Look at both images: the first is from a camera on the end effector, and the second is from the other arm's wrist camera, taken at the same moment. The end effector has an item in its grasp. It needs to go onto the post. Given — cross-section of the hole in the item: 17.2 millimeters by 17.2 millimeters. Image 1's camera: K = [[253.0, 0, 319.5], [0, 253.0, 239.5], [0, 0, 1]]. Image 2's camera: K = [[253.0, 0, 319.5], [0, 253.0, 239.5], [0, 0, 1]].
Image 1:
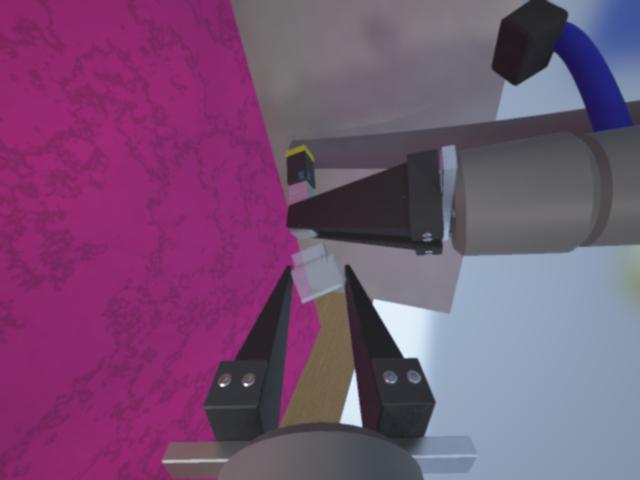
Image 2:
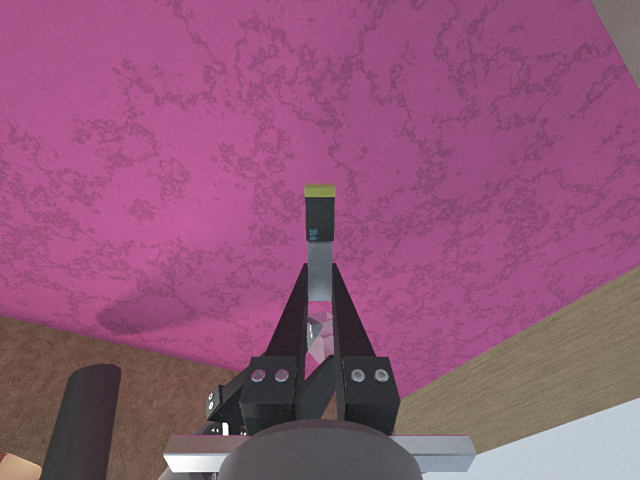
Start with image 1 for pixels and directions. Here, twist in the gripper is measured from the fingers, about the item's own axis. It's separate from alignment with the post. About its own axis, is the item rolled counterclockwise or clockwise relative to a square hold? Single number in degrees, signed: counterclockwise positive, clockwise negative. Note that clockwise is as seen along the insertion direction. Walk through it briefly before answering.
Across its leading end, its midline runs from (292, 261) to (323, 248)
Square in the fingers, that would run from (292, 261) to (323, 248)
So it's rolled about 0°
Answer: 0
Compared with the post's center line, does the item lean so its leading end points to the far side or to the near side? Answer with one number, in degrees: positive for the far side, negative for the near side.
3
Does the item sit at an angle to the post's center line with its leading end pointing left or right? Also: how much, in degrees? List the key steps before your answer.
Leading end at (308, 254)
30 mm back along its center line: (324, 291)
If it were straight, that would be at (310, 295)
The difference has a component of 13.9 px right
At about 1.43 px/mm, that's 13.9 / 1.43 = 9.7 mm
Its back end leans asin(9.7 / 30) = 19° that way, so its leading end points left
Answer: 19° left
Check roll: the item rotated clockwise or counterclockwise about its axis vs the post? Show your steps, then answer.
Across its leading end, its midline runs from (292, 261) to (323, 248)
Matched to the post, that would run from (294, 262) to (322, 246)
So it's rolled about 24° clockwise
Answer: clockwise
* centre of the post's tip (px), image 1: (304, 235)
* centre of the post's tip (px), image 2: (320, 296)
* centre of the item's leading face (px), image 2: (320, 316)
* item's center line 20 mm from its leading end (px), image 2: (323, 343)
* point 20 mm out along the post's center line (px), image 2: (320, 319)
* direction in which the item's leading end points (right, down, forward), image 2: [-0.09, -1.00, 0.00]
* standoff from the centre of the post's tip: 15.8 mm
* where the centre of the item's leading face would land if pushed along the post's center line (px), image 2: (320, 297)
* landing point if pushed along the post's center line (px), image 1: (306, 235)
